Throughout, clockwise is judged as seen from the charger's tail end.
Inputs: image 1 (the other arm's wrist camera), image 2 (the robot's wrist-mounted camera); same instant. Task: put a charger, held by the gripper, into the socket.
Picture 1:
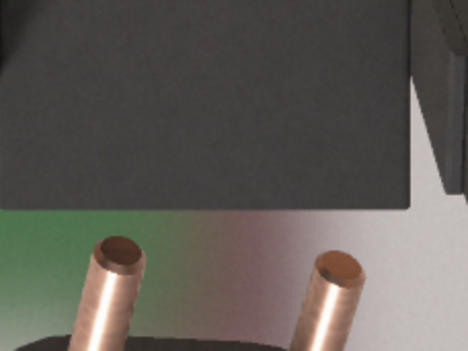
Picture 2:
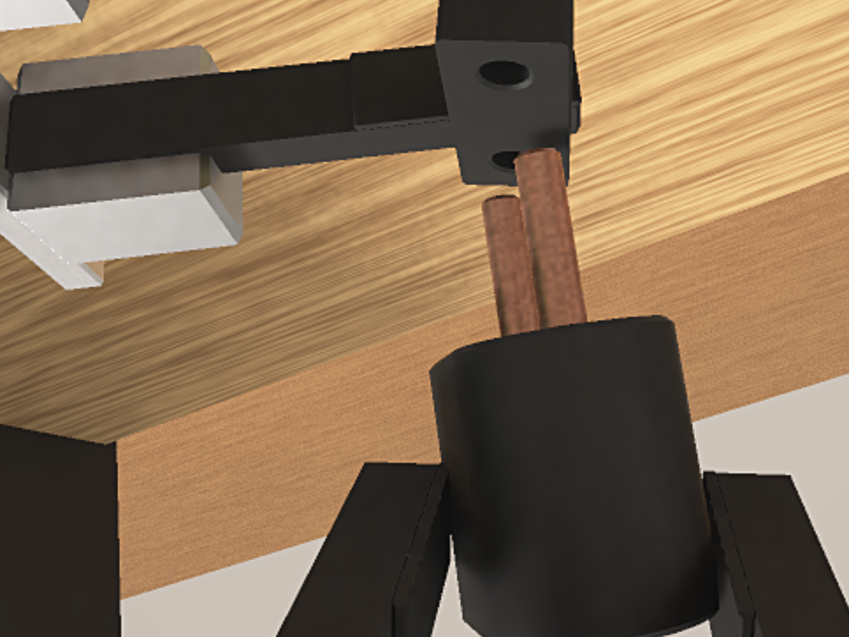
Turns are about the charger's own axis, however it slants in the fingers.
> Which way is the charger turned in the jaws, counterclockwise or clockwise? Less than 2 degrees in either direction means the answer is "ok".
clockwise
